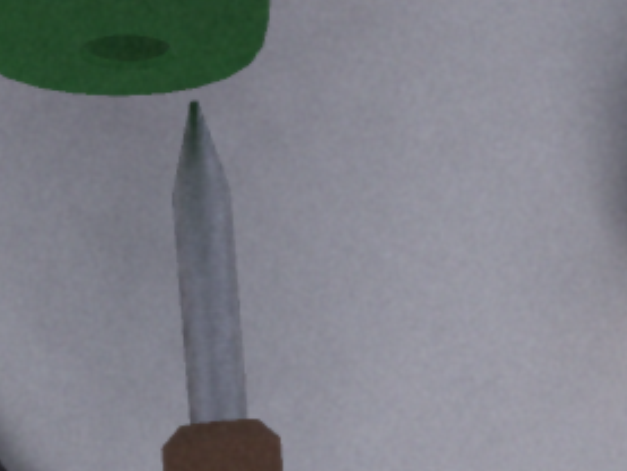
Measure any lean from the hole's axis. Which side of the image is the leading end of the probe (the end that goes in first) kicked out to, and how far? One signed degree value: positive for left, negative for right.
5°

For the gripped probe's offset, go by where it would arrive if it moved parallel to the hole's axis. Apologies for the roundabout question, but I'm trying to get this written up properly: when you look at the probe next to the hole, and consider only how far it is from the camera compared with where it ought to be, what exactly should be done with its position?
Move it closer to the camera

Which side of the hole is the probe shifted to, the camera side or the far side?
The far side, 6.2 mm.

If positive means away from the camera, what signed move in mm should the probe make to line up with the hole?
-6.2 mm

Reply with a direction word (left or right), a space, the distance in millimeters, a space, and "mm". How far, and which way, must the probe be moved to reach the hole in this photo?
left 6.5 mm

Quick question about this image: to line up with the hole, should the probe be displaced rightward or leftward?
It should be displaced leftward.
